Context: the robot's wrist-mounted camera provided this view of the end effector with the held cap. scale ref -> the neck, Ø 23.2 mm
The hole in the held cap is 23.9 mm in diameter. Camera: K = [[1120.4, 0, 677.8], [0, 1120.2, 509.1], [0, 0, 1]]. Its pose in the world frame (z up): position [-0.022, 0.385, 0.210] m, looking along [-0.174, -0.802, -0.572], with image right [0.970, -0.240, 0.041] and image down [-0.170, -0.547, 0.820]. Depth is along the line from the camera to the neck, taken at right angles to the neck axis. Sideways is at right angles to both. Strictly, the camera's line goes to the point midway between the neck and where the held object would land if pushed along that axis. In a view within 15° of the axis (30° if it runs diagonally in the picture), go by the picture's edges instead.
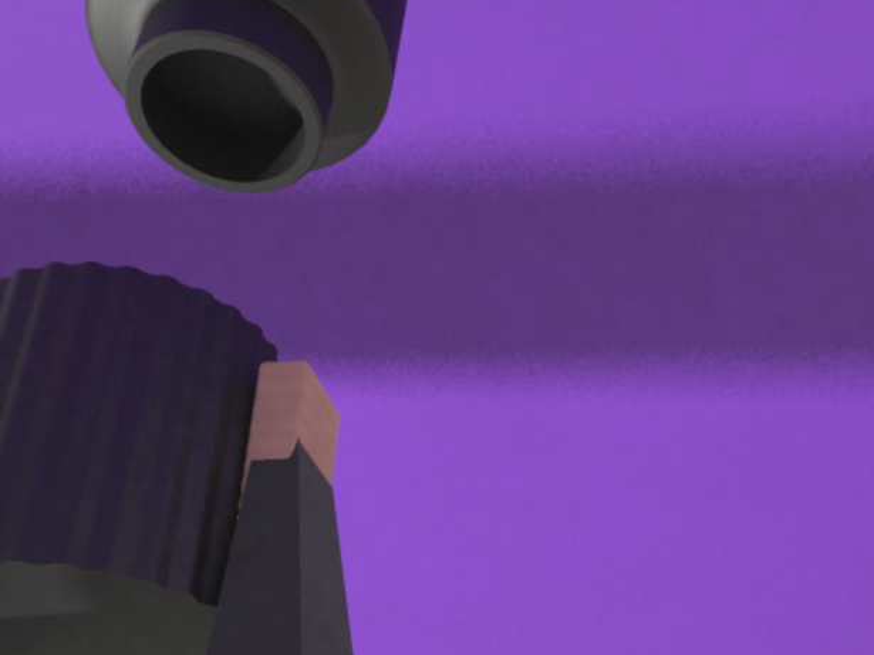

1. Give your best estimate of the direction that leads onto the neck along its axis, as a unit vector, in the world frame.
[0.00, 0.00, -1.00]
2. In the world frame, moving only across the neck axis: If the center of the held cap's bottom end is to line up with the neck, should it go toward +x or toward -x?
+x
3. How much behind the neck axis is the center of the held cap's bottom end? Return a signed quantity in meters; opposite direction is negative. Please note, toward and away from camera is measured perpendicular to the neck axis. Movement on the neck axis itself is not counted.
0.0010
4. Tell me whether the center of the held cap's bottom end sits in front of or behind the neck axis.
Behind
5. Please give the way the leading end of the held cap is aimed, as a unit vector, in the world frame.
[0.00, 0.09, -1.00]
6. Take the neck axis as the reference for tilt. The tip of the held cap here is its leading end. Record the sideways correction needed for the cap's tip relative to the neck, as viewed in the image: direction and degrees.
Right, 4°
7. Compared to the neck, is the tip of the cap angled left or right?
Left.
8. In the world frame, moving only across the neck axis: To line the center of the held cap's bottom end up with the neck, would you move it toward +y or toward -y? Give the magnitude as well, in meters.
0.0003 m -y
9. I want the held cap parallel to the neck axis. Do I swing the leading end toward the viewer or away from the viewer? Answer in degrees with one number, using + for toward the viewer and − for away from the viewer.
-4
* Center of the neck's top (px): (224, 119)
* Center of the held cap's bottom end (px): (133, 361)
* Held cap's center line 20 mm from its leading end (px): (95, 532)
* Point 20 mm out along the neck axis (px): (190, 230)
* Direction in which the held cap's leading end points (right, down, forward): [-0.07, -0.87, 0.50]
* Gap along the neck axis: 0.0396 m
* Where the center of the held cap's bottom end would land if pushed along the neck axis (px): (210, 120)
